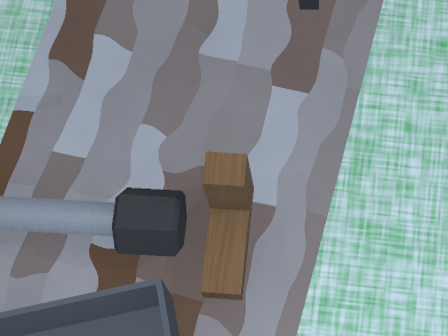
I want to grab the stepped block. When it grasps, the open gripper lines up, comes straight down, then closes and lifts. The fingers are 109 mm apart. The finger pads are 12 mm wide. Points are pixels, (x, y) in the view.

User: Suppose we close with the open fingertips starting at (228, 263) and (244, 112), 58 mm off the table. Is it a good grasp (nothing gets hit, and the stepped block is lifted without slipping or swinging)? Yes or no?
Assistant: Yes
